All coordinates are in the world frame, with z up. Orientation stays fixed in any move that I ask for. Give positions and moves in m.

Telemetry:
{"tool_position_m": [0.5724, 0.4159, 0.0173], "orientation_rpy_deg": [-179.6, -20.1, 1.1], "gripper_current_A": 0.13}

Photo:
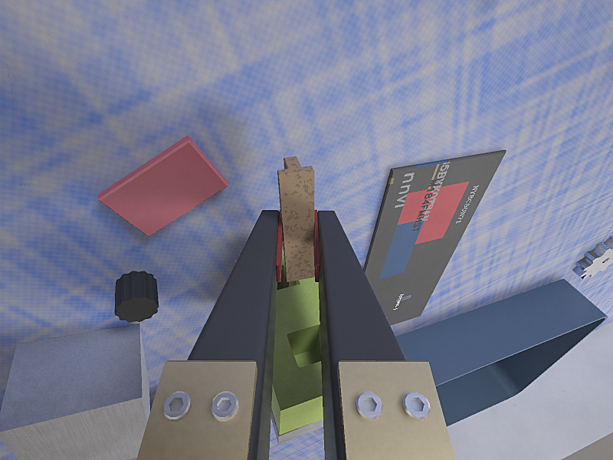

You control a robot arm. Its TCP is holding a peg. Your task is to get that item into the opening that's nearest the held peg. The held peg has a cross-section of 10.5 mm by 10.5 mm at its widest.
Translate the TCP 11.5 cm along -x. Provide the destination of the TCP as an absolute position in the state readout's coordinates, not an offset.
[0.4574, 0.4159, 0.0173]
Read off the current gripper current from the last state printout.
0.13 A
